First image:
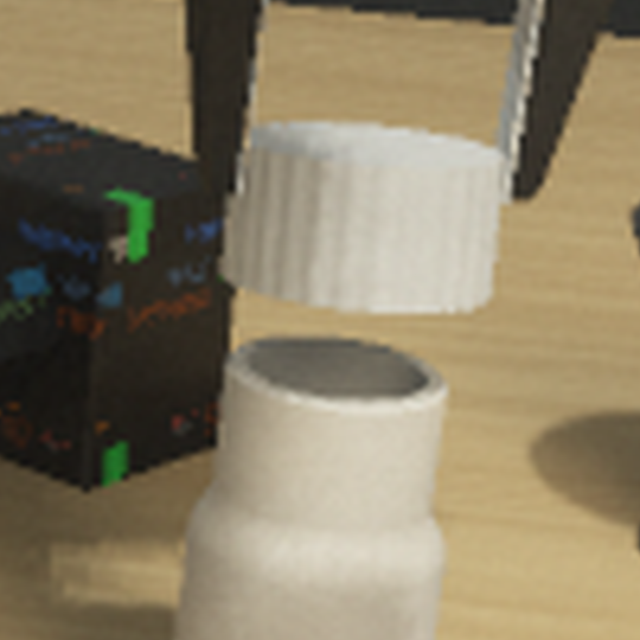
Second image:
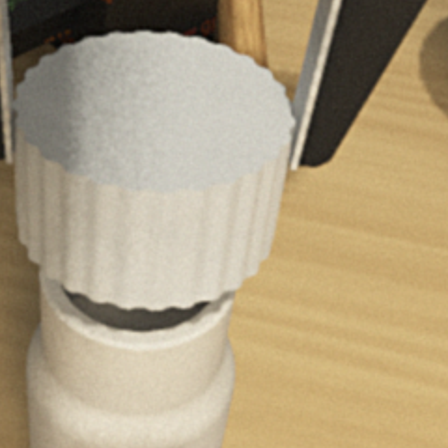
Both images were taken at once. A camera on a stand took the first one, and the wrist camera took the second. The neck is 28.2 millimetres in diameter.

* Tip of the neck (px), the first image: [336, 369]
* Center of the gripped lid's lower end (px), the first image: [355, 284]
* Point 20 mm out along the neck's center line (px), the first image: [355, 220]
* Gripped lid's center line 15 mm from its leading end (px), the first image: [365, 167]
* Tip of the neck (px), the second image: [138, 267]
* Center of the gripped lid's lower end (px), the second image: [145, 219]
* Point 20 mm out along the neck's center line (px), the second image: [146, 164]
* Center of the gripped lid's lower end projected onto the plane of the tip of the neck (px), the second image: [140, 280]
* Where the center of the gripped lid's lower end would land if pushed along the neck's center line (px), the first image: [343, 376]
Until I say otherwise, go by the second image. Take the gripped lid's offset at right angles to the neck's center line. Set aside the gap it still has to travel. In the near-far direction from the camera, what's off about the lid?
It's too near the camera.
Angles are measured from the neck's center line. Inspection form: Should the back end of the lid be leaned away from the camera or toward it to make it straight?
The back end should be leaned 6° toward the camera.
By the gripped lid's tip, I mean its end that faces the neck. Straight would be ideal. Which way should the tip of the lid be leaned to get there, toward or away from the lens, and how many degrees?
Away from the lens, 6°
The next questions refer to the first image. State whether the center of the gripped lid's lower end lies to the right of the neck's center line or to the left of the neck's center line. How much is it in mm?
Right, 0.9 mm
